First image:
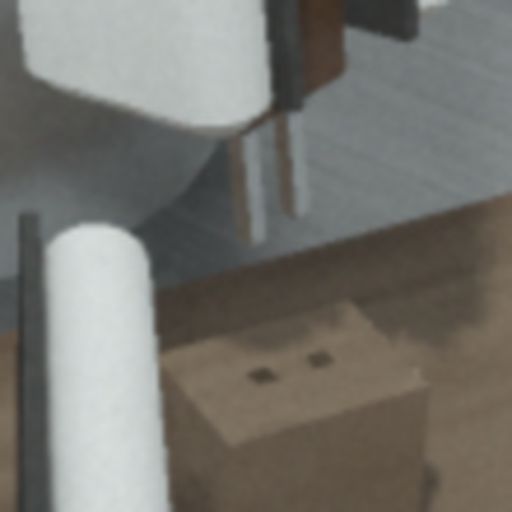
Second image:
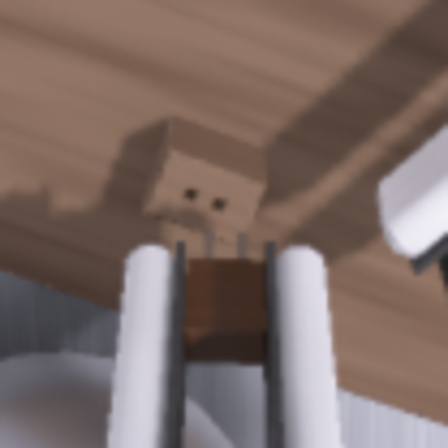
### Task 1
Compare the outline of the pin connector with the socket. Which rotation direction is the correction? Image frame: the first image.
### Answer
Clockwise
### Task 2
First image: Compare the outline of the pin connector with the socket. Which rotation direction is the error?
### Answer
Counterclockwise
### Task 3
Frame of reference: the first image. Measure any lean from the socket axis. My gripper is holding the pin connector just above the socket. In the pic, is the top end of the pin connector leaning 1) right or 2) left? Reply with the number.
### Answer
2
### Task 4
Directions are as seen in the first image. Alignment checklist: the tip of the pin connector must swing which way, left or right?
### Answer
left
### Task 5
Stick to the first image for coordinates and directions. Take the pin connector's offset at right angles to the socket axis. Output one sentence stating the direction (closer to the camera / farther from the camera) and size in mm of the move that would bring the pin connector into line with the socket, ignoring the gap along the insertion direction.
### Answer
Move it 2.2 mm farther from the camera.
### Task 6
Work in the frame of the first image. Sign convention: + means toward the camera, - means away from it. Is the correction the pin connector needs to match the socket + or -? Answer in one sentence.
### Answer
The correction is -.
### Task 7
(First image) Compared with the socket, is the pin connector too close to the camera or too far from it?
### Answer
Too close
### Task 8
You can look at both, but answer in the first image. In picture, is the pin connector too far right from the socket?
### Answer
No
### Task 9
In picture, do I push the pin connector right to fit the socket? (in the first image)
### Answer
Yes
